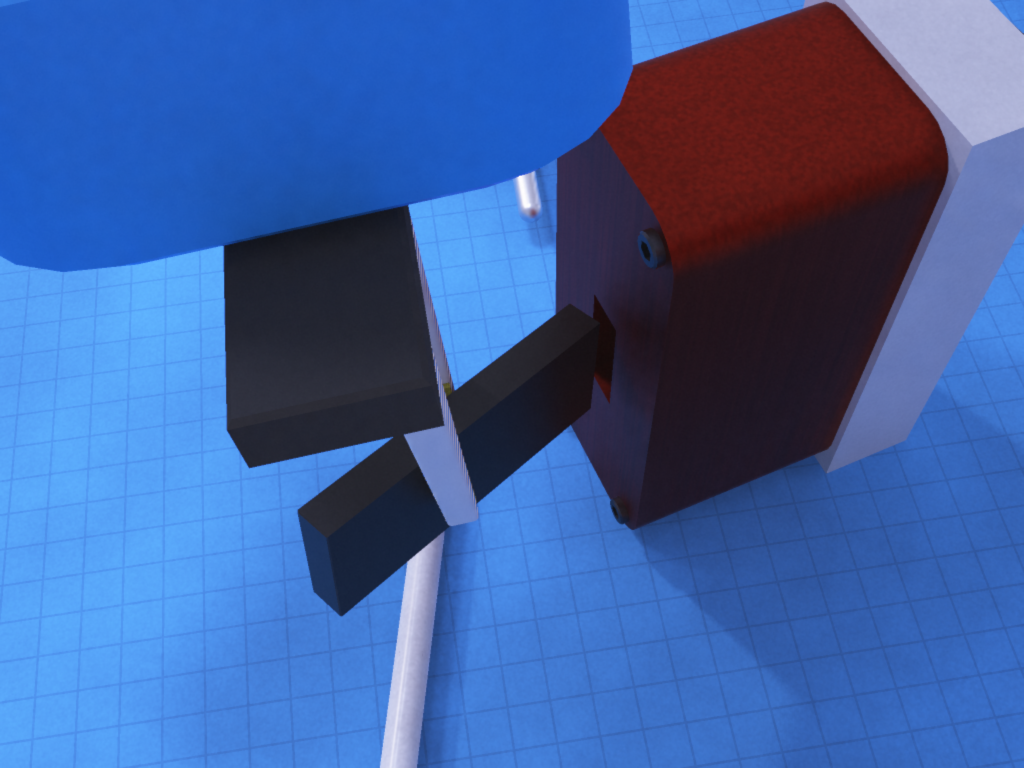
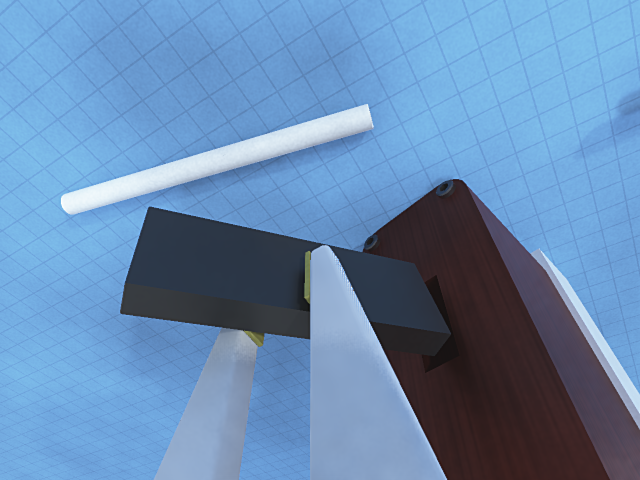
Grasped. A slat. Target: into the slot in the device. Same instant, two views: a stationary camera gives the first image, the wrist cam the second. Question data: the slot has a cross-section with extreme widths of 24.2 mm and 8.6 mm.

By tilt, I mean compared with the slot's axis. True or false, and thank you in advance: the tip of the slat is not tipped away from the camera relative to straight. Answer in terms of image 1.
False

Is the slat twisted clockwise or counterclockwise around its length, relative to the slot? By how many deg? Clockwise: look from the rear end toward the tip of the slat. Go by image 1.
counterclockwise, 7°

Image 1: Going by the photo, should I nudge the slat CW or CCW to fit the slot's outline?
Nudge it 7° CW.

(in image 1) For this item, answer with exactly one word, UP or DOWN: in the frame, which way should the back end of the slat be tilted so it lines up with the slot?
UP

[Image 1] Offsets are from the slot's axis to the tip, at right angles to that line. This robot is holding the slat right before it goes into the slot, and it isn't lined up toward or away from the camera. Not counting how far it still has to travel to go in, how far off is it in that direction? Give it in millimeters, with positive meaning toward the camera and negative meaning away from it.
-1.5 mm
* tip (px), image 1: (581,357)
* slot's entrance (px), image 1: (602,351)
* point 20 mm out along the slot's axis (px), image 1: (499,390)
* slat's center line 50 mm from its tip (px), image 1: (375,521)
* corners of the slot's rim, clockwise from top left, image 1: (594,293), (616,330), (609,404), (589,369)
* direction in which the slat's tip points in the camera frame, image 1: [0.69, -0.54, 0.49]
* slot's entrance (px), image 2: (431,320)
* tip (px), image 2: (424,306)
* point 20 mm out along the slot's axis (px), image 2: (373,273)
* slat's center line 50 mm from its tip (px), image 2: (200,266)
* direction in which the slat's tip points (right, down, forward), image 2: [0.92, 0.20, 0.33]
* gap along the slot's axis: 3.7 mm
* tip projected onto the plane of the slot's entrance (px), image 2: (434,314)
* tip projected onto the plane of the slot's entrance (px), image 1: (599,350)

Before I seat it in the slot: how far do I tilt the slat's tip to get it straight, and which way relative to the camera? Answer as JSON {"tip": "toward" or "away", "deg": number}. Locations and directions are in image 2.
{"tip": "away", "deg": 3}

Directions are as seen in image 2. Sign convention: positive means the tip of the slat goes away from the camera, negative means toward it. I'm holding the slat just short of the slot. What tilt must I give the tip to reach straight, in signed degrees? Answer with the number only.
3
